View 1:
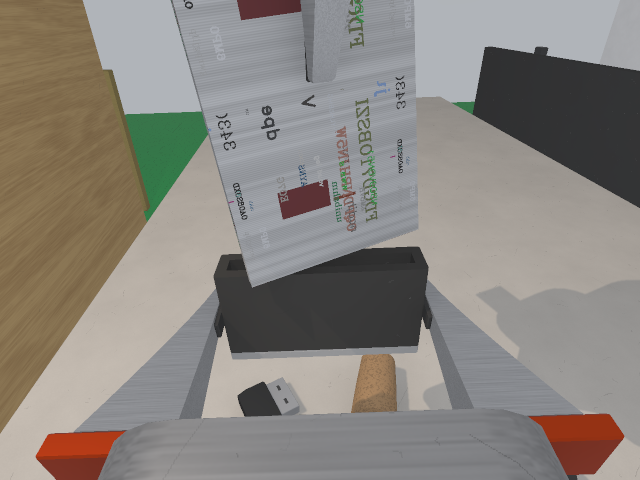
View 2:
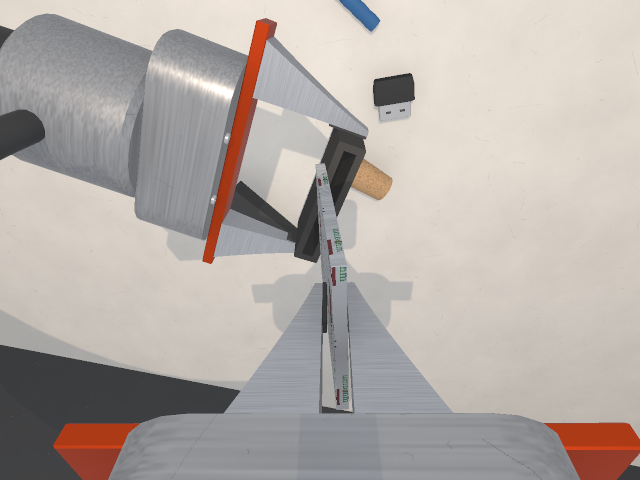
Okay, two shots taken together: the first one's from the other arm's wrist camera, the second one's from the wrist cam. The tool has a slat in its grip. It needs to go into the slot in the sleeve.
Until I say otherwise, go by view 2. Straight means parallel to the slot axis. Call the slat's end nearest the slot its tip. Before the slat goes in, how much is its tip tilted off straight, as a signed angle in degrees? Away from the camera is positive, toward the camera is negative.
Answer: +4.6°
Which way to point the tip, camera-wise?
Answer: Toward the camera.
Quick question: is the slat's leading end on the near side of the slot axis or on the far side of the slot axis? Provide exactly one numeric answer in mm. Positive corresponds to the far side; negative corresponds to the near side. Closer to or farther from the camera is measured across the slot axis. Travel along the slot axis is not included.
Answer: 5.8
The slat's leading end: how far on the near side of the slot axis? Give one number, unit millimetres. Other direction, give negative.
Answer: -5.8
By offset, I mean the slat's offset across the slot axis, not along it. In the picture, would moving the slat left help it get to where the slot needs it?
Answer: No
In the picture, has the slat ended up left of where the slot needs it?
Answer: Yes
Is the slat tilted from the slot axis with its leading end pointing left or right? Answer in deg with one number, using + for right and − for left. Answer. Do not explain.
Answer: -4.3
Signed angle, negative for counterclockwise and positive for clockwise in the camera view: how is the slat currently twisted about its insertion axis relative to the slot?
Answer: -22.2°
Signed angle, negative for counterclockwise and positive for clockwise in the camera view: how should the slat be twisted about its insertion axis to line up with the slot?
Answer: 22.2°
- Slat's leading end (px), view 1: (338, 253)
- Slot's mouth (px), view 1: (320, 261)
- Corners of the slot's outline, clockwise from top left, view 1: (229, 259), (411, 252), (415, 262), (226, 270)
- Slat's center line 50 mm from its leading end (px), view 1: (316, 96)
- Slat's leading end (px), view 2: (322, 221)
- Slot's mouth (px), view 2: (326, 208)
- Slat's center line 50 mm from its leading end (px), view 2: (331, 280)
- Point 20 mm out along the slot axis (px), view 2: (326, 230)
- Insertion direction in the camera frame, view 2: [0.02, -0.56, 0.83]
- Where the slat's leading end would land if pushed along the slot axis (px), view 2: (322, 218)
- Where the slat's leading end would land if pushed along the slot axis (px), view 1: (338, 260)
